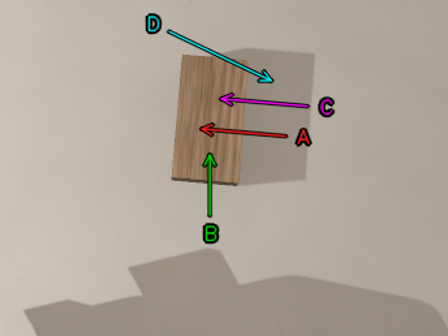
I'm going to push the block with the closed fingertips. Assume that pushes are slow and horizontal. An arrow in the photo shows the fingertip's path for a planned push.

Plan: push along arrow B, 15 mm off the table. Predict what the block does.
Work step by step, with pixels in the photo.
The push goes from (209, 215) to (209, 155).
In the photo, it goes mostly up.
The center of mass is at (209, 120).
The push's line passes through the center of mass.
Pushing up, through the center of mass, slides it with almost no turn.
Answer: It slides along with almost no turn.
